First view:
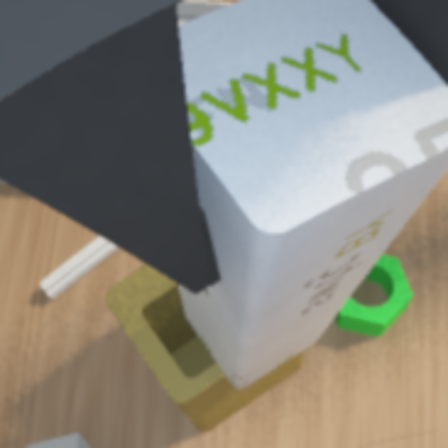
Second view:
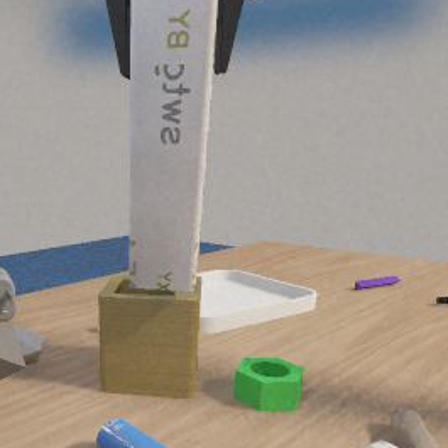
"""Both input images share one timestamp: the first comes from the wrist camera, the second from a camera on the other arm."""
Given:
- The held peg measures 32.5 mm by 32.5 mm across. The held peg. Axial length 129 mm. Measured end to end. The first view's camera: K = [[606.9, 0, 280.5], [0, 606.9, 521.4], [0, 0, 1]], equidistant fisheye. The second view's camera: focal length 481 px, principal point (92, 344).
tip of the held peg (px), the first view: (251, 323)
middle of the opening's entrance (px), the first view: (202, 317)
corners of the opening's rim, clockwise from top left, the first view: (138, 310), (216, 258), (269, 327), (188, 382)
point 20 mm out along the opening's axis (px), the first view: (193, 295)
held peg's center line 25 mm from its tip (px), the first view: (255, 303)
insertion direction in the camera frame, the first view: [0.02, 0.03, 1.00]
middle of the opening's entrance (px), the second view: (146, 286)
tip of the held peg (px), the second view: (164, 277)
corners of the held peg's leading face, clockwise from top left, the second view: (138, 264), (197, 267), (193, 292), (128, 287)
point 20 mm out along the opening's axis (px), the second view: (147, 251)
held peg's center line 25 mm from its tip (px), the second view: (166, 230)
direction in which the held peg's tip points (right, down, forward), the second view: [0.03, 0.86, 0.51]
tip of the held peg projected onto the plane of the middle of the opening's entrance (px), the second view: (163, 294)
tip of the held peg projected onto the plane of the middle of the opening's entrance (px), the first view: (253, 333)

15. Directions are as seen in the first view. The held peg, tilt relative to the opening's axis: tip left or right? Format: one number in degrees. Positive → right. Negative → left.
-4

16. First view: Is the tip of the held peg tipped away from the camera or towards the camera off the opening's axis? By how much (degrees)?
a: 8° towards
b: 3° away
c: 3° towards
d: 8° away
d

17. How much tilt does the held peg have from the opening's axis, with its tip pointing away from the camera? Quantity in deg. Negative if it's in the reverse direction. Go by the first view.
+8

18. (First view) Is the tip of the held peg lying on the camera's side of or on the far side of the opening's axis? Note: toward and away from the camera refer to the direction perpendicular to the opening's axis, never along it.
camera's side
